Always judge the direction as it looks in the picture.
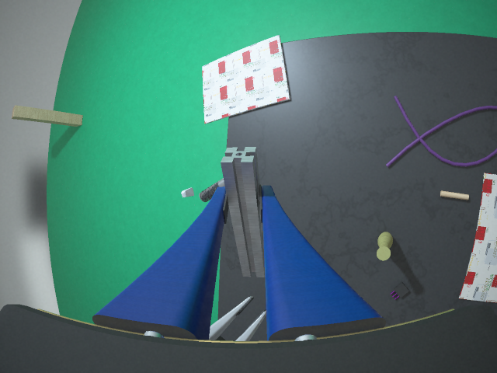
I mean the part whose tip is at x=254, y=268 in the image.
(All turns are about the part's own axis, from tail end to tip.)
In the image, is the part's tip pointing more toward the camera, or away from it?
Away
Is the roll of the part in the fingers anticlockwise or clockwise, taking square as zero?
Clockwise
